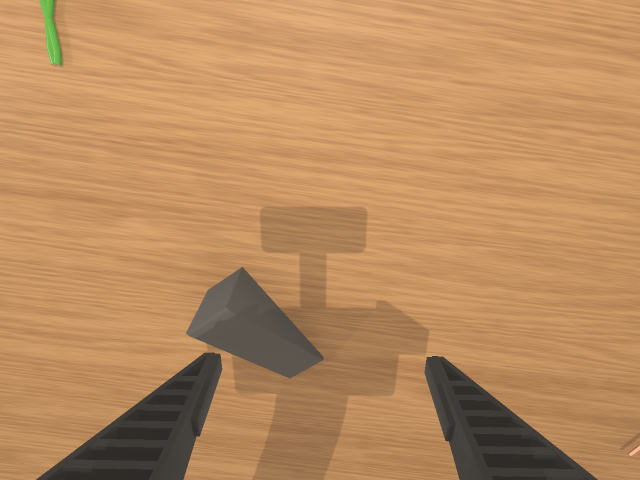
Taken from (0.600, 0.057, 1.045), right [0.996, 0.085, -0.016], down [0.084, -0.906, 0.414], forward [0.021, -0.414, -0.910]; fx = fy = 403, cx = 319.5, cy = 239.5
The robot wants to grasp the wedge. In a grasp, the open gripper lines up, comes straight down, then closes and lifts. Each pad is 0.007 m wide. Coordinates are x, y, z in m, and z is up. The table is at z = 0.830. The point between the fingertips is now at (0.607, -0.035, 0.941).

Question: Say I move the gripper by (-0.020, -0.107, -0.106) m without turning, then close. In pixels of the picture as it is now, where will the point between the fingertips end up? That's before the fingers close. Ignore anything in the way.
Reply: (280, 375)

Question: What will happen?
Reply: It slips out of the fingers as they lift.

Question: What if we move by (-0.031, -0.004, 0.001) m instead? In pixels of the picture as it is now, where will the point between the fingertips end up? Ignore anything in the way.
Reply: (227, 368)

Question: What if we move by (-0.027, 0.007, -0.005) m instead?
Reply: (243, 331)

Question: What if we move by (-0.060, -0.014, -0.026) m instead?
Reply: (170, 332)

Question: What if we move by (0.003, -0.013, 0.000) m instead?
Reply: (327, 392)

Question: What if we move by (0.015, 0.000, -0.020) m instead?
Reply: (362, 328)
